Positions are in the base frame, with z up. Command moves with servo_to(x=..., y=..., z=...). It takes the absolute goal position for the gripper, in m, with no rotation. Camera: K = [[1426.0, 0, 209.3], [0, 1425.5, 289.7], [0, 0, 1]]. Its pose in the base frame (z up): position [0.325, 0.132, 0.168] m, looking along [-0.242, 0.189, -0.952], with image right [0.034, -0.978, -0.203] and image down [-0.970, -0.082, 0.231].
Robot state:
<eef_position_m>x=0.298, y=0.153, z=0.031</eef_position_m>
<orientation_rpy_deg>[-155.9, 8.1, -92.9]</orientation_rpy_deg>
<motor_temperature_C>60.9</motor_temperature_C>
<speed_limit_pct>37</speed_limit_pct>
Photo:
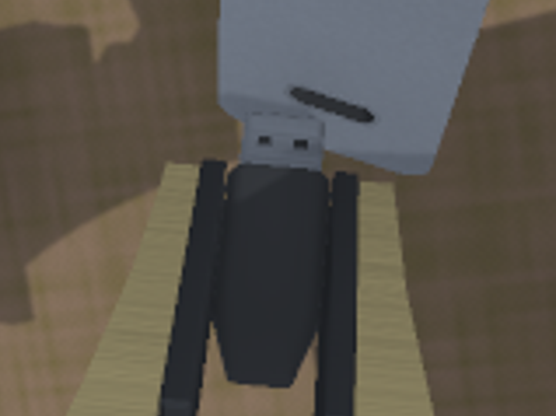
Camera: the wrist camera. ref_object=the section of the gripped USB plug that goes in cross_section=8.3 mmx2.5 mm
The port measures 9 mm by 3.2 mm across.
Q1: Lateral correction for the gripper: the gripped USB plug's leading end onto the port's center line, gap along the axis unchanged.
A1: servo_to(x=0.298, y=0.149, z=0.032)
